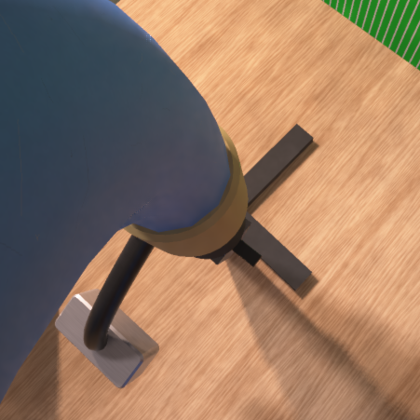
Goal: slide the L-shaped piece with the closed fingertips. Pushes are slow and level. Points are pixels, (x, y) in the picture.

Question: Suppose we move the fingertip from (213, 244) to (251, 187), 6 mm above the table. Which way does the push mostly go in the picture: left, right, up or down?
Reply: up

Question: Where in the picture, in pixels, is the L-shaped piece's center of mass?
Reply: (265, 204)

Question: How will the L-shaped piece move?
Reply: It slides, and turns clockwise by about 20° (seen from above).
